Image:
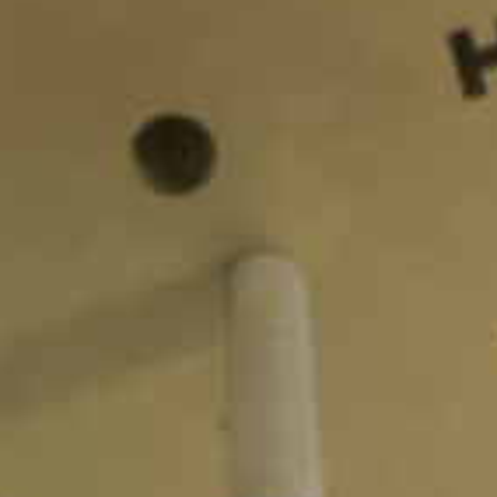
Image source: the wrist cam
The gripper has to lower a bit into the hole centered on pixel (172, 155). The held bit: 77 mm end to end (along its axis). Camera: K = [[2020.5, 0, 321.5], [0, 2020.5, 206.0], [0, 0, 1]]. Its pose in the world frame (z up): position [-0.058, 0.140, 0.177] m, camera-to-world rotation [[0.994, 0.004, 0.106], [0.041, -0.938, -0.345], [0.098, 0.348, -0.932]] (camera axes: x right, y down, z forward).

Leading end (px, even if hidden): (265, 287)
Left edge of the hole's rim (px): (129, 161)
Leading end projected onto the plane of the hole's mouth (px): (264, 285)
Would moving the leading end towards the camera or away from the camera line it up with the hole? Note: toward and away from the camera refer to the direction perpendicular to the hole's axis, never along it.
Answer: Towards
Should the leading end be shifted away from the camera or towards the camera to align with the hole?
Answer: Towards
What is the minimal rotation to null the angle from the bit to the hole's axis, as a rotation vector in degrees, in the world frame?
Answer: [-4, 3, 0]
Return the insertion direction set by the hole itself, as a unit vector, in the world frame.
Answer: [0.00, 0.00, -1.00]
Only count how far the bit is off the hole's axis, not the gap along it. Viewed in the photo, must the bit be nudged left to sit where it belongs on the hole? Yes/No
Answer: Yes
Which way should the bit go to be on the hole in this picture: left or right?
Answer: left
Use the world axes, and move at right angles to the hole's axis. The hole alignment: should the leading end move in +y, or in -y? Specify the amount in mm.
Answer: 10.1 mm +y
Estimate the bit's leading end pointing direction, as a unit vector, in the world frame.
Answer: [0.05, 0.06, -1.00]
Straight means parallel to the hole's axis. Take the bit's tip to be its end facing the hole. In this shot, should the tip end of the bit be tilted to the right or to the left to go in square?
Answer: It should be tilted to the left.
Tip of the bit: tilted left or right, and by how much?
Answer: Right by 4°
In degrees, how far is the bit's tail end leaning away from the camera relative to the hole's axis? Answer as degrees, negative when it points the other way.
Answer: 3
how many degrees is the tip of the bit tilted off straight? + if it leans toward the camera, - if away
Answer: +3°
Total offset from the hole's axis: 12.3 mm
